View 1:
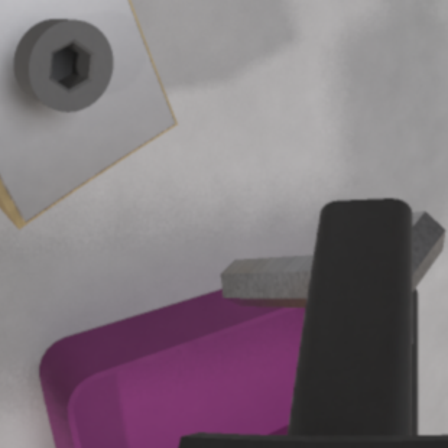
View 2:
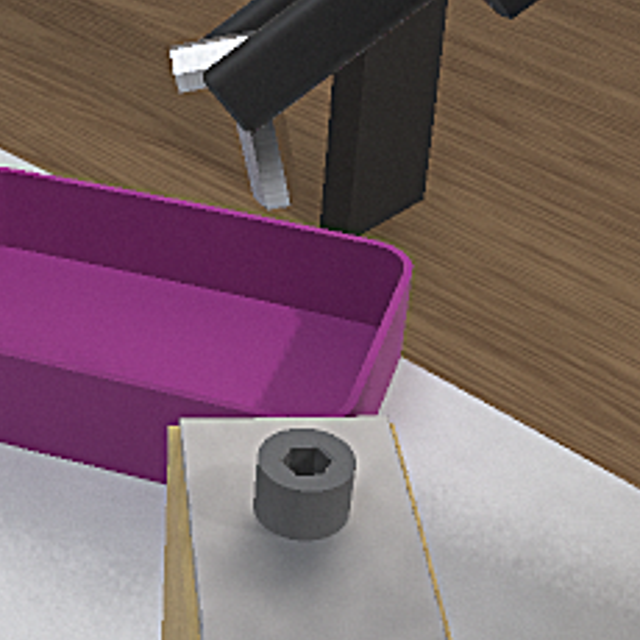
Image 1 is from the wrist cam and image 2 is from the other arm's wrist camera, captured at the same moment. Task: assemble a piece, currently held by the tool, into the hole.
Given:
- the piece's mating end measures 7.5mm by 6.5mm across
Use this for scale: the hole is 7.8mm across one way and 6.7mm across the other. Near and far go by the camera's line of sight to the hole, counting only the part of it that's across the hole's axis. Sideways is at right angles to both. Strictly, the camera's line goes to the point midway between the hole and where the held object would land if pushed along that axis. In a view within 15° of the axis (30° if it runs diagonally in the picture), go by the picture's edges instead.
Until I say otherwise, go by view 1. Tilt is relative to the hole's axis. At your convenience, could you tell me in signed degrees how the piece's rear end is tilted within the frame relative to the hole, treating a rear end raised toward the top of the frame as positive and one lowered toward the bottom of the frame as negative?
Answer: +20.3°
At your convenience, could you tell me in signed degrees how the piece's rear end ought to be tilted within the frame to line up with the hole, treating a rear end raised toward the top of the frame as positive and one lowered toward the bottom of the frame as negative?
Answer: -20.3°
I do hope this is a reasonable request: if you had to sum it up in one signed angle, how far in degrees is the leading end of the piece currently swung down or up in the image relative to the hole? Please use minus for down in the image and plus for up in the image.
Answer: -20.3°
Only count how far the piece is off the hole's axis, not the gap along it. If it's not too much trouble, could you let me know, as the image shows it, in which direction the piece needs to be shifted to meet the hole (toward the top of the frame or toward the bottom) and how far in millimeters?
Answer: Toward the top of the frame, 19.0 mm
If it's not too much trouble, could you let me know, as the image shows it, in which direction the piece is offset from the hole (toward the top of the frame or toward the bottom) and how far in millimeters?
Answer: Toward the bottom of the frame, 19.0 mm
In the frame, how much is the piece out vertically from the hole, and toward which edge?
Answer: 19.0 mm, toward the bottom edge
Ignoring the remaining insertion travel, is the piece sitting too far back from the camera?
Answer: Yes.
